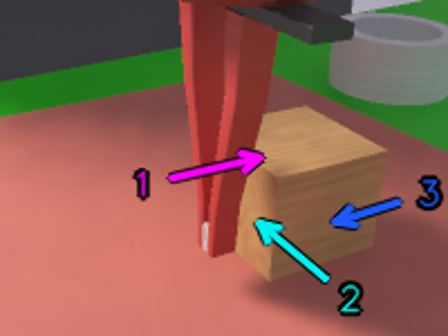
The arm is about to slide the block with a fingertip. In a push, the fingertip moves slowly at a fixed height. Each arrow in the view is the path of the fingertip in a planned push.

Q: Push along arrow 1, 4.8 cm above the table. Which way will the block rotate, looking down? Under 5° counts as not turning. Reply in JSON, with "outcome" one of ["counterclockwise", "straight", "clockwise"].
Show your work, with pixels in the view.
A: The push goes from (171, 178) to (260, 157).
In the view, it goes mostly right.
The center of mass is at (289, 186). Projected to the push's height, it's at (292, 149).
The push's line passes through the center of mass.
Pushing right, through the center of mass, slides it with almost no turn.
Answer: {"outcome": "straight"}
